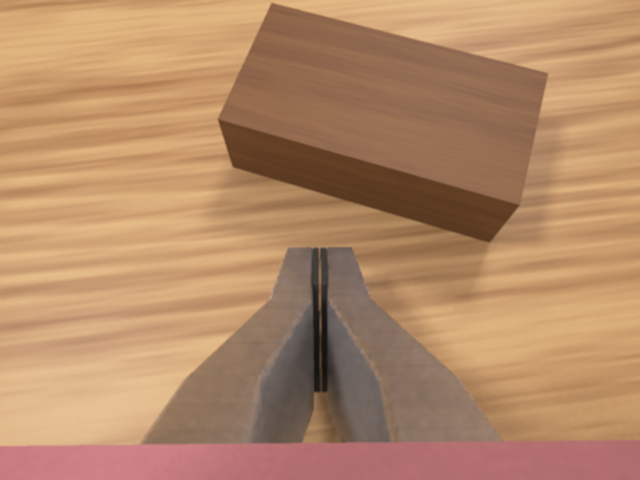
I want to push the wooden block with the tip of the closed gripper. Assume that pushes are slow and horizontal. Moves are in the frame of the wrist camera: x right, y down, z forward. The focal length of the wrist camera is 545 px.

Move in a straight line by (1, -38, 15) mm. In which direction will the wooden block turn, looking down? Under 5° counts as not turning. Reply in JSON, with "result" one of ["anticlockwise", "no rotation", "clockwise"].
{"result": "clockwise"}
